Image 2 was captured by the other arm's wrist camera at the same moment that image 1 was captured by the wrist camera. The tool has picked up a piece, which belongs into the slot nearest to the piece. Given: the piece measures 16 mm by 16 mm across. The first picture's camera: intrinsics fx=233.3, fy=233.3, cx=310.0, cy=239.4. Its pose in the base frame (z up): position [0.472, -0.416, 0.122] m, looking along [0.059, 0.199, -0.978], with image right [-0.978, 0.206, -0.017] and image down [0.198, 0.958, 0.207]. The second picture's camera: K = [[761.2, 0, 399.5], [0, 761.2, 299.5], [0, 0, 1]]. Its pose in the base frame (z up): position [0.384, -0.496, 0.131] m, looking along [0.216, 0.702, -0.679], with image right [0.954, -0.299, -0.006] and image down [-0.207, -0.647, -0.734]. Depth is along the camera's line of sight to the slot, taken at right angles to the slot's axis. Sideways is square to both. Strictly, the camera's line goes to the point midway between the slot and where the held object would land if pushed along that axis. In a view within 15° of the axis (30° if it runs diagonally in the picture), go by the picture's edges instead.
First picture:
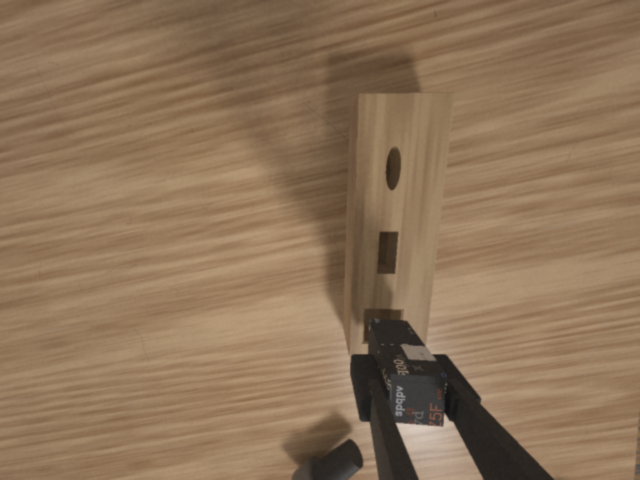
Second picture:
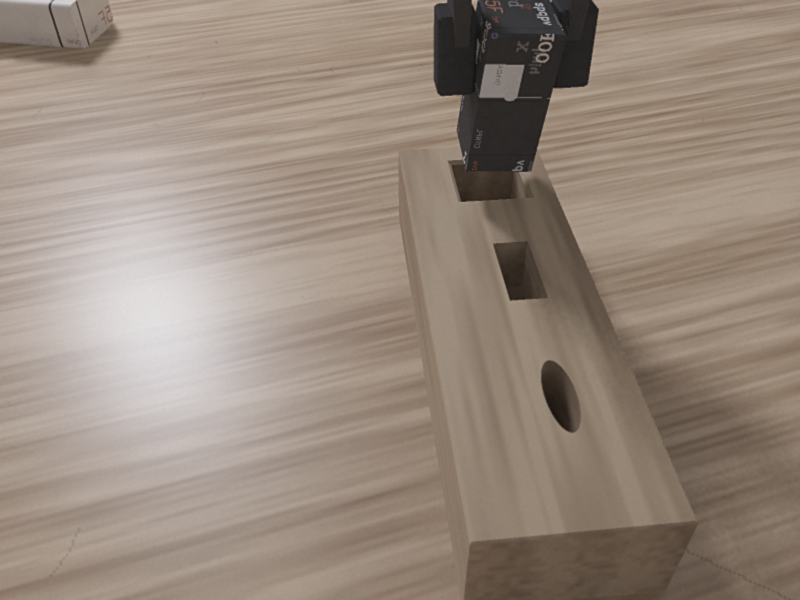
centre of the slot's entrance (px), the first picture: (382, 326)
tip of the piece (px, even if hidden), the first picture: (386, 336)
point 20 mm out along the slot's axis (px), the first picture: (397, 356)
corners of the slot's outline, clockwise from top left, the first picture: (365, 310), (402, 310), (399, 342), (363, 342)
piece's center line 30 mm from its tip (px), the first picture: (409, 385)
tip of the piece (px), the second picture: (492, 152)
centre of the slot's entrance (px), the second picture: (489, 178)
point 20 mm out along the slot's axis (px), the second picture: (495, 106)
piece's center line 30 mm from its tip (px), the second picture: (516, 40)
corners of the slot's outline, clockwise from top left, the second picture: (451, 162), (515, 158), (529, 195), (461, 199)
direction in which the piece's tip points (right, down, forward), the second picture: [-0.08, 0.65, 0.75]
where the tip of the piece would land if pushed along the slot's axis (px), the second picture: (490, 178)
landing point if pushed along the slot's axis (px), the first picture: (381, 326)
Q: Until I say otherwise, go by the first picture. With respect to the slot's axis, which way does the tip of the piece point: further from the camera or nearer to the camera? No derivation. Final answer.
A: further
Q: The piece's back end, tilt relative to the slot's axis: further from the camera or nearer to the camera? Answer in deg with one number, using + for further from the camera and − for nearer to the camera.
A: -7.8
